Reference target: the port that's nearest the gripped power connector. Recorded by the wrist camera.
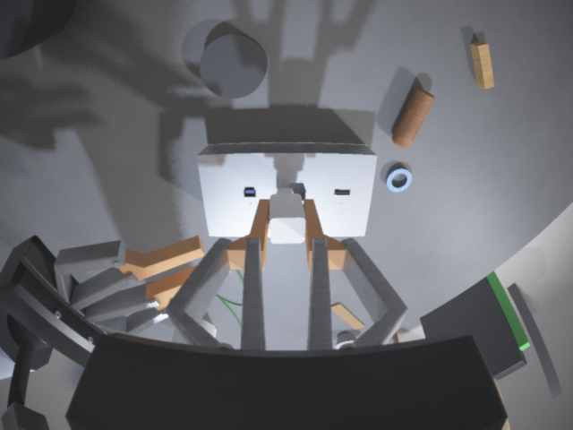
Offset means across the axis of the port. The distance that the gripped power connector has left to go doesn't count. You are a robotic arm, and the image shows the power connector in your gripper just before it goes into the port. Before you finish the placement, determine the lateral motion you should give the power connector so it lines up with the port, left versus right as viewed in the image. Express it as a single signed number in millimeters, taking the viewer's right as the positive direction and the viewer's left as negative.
+8.5 mm

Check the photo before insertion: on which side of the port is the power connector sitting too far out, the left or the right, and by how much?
The left, 8.5 mm

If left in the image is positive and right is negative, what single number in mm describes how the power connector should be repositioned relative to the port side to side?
-8.5 mm

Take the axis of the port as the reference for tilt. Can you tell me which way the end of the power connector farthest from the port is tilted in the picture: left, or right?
Right
